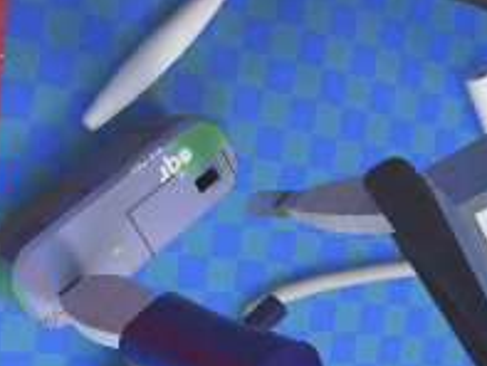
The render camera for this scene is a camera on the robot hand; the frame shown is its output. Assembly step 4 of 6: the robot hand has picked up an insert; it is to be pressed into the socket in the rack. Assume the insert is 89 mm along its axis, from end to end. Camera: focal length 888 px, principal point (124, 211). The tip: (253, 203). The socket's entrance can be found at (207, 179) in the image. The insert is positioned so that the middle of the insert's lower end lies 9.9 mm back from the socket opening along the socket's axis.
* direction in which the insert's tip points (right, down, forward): [-0.62, 0.00, 0.78]
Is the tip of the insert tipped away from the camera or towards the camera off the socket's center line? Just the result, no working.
towards
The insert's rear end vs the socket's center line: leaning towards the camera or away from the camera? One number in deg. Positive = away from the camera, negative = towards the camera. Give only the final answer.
11
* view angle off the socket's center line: 32 degrees
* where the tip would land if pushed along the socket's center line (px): (229, 199)
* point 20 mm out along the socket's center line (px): (256, 186)
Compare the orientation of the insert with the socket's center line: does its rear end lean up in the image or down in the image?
up
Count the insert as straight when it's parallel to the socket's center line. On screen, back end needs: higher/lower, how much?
Lower, 7°
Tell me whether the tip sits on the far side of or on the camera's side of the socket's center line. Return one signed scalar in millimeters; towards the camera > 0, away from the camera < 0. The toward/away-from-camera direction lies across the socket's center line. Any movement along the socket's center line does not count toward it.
-6.9
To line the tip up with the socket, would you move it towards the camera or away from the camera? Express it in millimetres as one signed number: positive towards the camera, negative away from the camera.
6.9
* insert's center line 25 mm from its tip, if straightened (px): (324, 216)
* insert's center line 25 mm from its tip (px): (342, 203)
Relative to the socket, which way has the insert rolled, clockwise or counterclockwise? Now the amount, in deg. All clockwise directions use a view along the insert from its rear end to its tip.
Hard to tell from this view: somewhere between 23 degrees clockwise and 5 degrees counterclockwise. A closer look or another angle would help.
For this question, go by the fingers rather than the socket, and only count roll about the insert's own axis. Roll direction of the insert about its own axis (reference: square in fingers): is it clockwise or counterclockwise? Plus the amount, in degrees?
Hard to tell from this view: somewhere between 9 degrees clockwise and 19 degrees counterclockwise. I'd look again from closer, or from another side.
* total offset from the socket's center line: 7.9 mm
